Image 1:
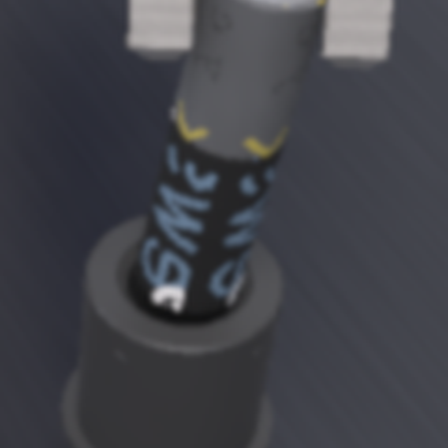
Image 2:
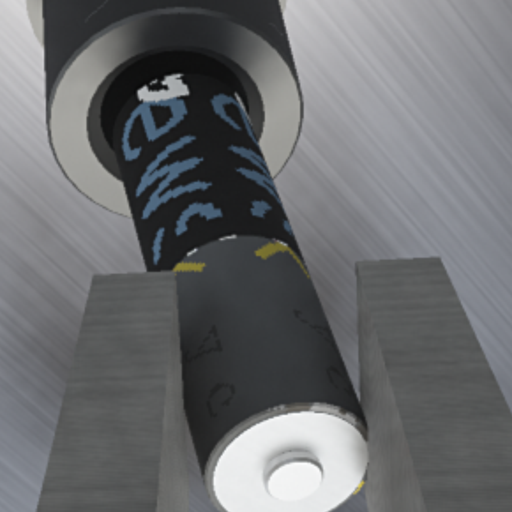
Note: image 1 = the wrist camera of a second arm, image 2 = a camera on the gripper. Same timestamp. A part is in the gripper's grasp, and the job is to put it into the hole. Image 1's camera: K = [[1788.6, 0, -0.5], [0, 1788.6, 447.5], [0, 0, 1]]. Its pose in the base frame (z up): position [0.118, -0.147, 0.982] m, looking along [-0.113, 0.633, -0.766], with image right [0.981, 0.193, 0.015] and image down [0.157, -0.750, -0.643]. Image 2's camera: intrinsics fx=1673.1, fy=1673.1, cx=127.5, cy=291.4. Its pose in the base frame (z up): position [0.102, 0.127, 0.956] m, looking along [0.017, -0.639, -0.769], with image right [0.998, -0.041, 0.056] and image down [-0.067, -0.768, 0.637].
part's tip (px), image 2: [179, 130]
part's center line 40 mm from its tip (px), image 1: [253, 39]
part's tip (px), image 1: [187, 276]
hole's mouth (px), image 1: [184, 277]

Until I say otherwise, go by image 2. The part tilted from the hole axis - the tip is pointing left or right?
left

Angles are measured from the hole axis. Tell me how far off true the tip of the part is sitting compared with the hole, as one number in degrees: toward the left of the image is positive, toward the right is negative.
5.8°
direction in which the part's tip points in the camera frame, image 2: [-0.16, -0.63, 0.76]
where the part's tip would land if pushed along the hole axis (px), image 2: [179, 126]
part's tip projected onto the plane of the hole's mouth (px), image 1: [186, 280]

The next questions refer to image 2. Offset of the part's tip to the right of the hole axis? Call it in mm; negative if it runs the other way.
0.3
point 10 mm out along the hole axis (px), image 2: [183, 178]
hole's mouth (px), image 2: [175, 122]
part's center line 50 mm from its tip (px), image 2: [291, 470]

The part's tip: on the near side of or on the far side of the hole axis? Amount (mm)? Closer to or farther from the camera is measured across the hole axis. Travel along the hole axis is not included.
far side, 0.5 mm
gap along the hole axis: 0.8 mm

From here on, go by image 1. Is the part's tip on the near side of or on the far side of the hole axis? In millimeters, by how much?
near side, 0.5 mm
